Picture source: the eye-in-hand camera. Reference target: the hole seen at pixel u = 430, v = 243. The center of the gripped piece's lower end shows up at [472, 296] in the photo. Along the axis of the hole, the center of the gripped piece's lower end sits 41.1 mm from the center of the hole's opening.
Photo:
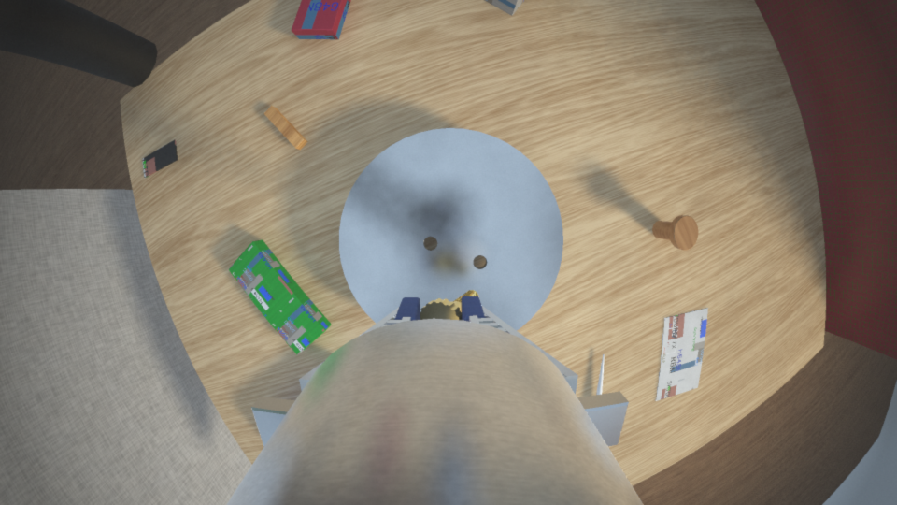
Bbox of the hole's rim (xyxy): [423, 236, 437, 250]
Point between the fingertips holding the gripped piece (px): [441, 317]
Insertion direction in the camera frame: [0.00, -0.12, 0.99]
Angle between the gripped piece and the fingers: 22°
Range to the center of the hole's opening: 22.5 cm
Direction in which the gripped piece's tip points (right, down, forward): [0.36, -0.12, 0.93]
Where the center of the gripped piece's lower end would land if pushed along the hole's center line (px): [467, 281]
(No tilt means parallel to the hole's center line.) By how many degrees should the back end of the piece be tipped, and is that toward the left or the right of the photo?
21°, toward the right.
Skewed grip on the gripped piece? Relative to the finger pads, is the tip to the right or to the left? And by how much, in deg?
Right, 22°
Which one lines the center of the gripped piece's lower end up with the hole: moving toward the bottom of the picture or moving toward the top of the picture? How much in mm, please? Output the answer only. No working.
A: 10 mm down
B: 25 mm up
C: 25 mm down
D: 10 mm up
B
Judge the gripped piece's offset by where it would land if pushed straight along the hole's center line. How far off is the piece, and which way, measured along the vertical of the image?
25 mm toward the bottom
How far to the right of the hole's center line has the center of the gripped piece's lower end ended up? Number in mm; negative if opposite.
24
